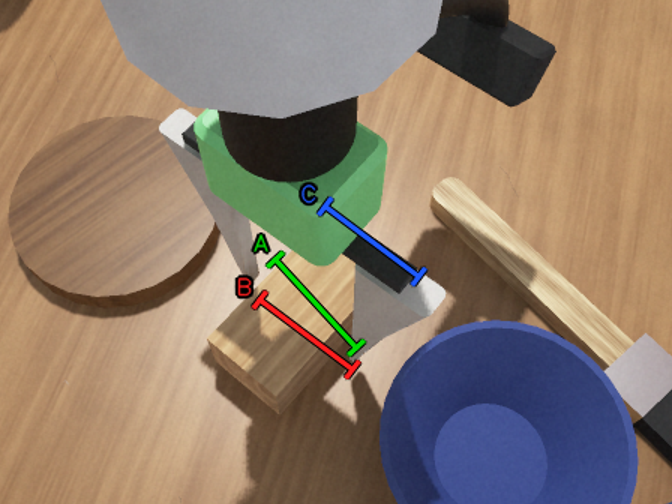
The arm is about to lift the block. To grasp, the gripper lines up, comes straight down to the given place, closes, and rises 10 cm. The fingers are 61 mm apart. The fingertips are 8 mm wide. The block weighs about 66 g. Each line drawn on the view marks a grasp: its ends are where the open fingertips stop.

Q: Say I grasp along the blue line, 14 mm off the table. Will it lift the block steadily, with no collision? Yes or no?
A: No
